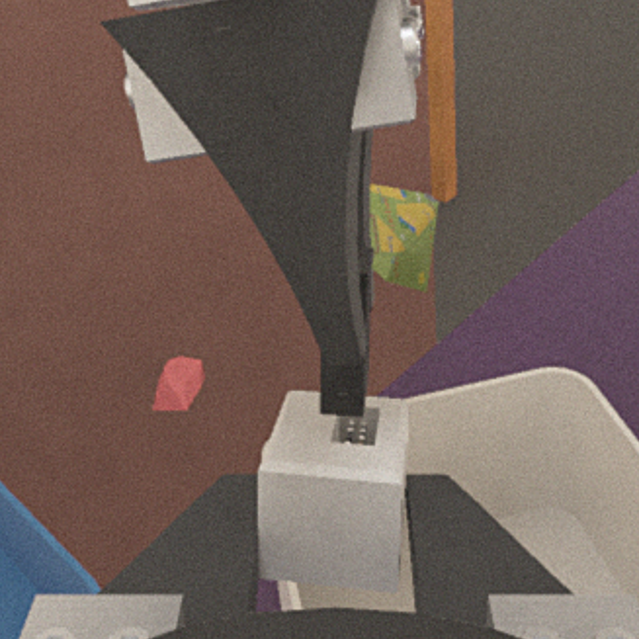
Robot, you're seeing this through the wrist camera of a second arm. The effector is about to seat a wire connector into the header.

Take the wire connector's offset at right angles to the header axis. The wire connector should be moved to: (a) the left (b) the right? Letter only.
b
